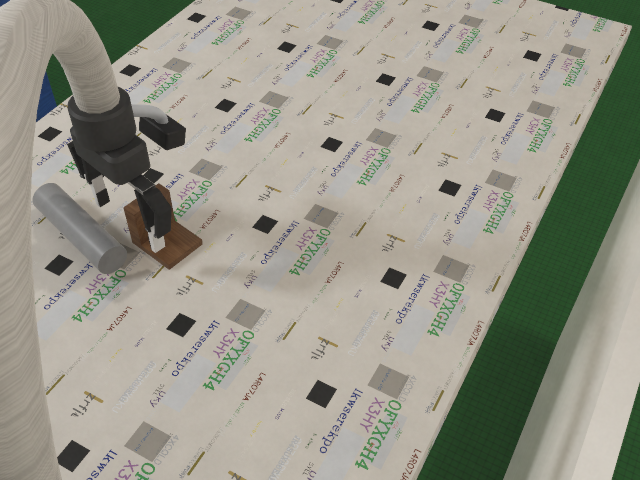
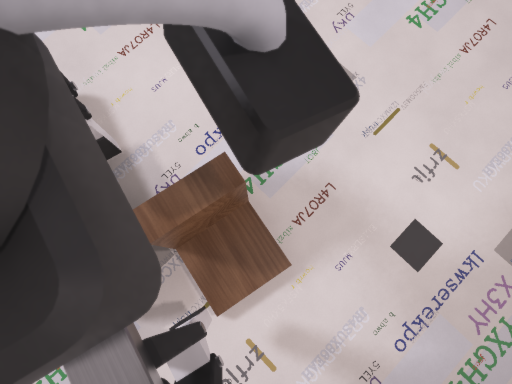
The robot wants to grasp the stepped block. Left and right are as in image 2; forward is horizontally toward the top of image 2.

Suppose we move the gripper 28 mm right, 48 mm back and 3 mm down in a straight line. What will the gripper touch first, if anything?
The stepped block
